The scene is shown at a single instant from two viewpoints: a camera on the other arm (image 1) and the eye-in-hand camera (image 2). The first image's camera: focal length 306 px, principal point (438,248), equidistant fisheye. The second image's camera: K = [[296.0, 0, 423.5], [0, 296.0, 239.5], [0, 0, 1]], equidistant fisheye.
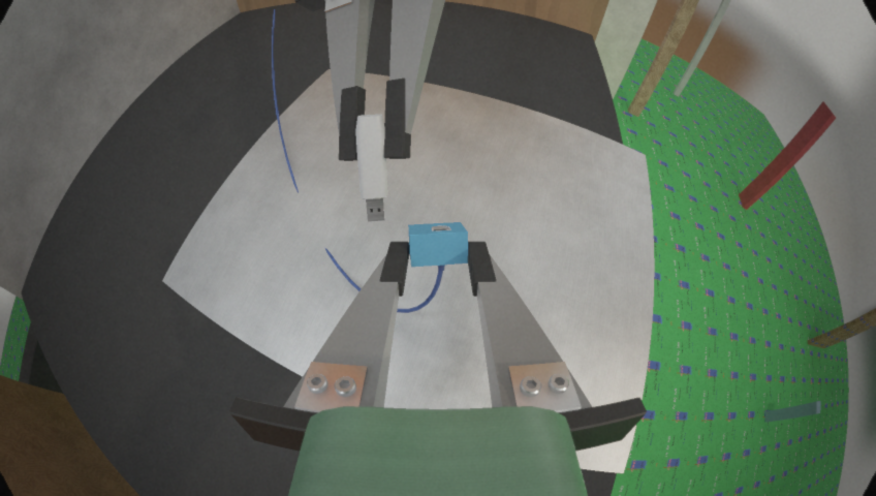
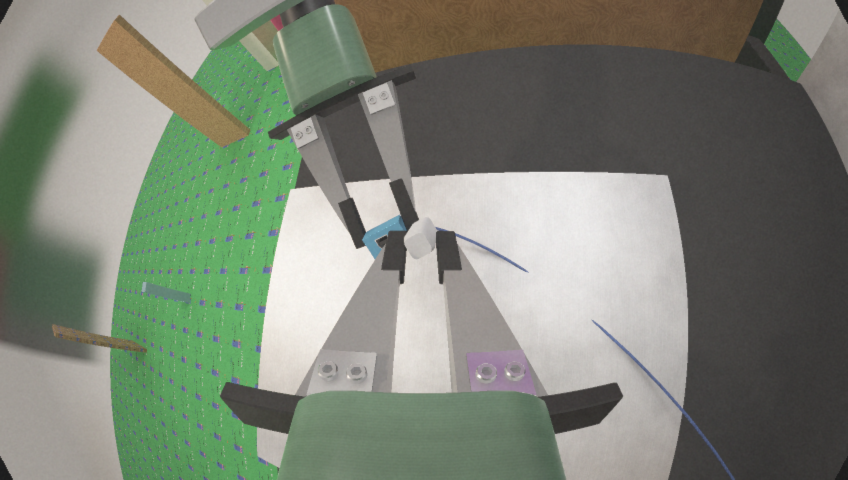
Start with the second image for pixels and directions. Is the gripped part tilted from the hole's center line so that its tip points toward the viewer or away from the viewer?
Away

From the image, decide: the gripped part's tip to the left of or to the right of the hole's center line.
Right

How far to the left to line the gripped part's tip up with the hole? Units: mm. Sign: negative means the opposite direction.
25

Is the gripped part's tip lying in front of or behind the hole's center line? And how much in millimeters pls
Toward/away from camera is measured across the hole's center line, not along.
In front, 18 mm

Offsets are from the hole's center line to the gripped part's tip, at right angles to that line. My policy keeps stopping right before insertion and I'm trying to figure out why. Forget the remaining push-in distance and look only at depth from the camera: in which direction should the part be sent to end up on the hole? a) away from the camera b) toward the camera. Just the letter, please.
a

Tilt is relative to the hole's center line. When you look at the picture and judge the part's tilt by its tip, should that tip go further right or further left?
The tip should go further left.

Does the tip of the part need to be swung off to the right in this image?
No.
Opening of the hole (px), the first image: (440,228)
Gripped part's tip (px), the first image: (376,218)
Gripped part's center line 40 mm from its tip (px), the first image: (370,134)
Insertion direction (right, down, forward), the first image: [0.02, 0.94, 0.34]
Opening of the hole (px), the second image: (383,242)
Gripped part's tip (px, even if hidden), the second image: (426,225)
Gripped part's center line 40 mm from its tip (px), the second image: (419,241)
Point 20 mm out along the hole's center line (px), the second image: (379,255)
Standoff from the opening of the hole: 7 mm
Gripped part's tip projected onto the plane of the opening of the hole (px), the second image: (426,222)
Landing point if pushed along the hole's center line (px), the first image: (377,231)
